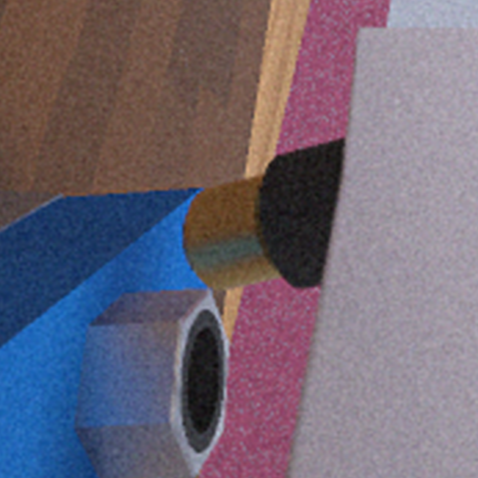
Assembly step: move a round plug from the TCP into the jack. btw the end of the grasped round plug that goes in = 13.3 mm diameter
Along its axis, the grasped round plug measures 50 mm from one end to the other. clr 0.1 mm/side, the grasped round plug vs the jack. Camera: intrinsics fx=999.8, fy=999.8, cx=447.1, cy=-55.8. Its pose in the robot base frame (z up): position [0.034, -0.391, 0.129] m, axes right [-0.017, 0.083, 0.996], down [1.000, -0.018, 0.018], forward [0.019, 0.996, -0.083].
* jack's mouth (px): (204, 379)
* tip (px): (202, 241)
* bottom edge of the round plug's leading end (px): (205, 278)
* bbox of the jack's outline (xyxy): [186, 327, 219, 433]
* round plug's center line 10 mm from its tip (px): (268, 226)
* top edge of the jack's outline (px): (205, 327)
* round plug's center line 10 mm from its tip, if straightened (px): (276, 237)
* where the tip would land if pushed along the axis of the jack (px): (179, 243)
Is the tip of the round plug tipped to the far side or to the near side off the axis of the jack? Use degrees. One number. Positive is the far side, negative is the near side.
+15
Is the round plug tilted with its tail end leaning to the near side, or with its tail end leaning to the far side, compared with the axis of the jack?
near side
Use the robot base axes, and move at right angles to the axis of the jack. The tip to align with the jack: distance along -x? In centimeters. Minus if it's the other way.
-2.01
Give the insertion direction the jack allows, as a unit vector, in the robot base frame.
[0.10, 0.00, -0.99]
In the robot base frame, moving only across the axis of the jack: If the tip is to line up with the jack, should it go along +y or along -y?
+y
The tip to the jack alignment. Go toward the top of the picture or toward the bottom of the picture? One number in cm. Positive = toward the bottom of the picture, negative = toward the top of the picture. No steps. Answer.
+1.75
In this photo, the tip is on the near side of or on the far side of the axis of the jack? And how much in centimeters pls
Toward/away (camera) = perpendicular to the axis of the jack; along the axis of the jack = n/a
1.11 cm to the near side
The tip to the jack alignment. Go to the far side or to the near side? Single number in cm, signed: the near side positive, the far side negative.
-1.11
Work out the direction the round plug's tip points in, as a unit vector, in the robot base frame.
[0.30, 0.20, -0.93]
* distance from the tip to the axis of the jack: 2.07 cm
